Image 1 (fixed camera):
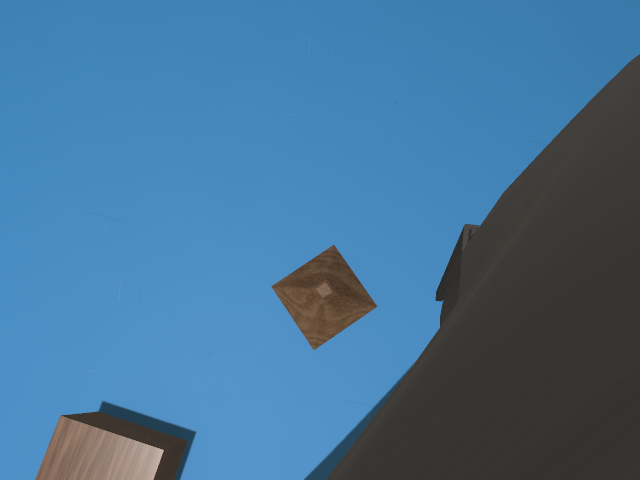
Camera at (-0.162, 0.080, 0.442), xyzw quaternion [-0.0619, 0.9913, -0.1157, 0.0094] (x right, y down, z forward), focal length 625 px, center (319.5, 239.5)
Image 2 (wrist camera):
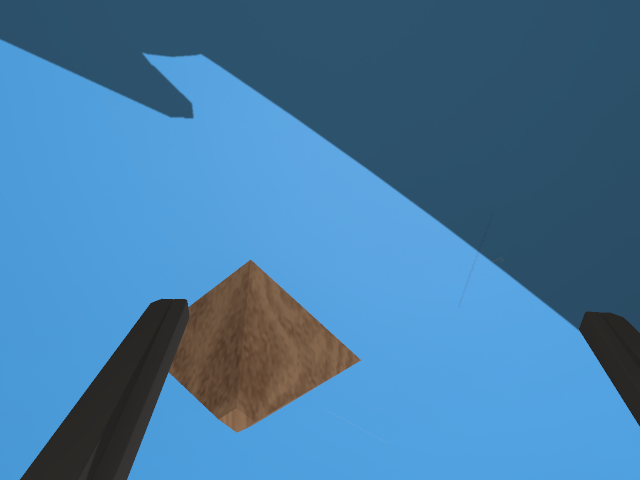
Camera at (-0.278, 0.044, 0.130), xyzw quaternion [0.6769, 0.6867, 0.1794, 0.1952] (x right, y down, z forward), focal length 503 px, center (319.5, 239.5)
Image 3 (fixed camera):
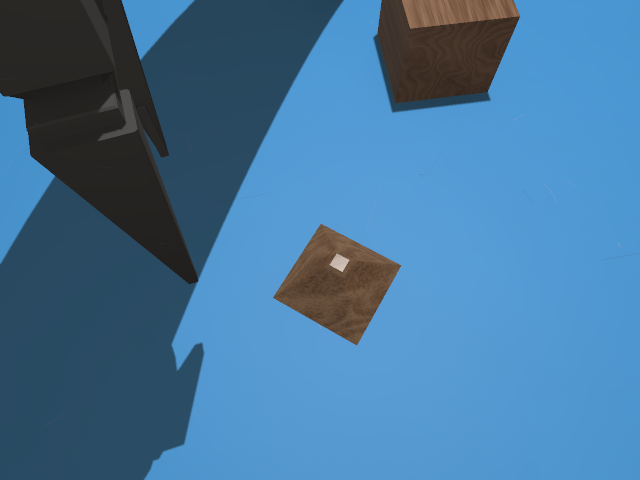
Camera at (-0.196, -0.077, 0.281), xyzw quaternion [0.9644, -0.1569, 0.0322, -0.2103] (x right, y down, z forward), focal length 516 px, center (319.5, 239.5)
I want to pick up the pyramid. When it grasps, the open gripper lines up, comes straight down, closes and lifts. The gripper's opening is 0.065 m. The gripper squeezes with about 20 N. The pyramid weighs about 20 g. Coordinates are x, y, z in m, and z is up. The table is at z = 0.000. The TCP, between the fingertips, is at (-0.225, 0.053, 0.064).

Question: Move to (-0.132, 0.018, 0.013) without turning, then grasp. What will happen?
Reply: It slips out of the fingers as they lift.

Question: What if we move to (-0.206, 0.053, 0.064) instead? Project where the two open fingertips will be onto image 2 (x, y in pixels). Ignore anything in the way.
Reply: (201, 386) and (553, 398)

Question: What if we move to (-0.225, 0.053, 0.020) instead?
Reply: (233, 195) and (504, 203)
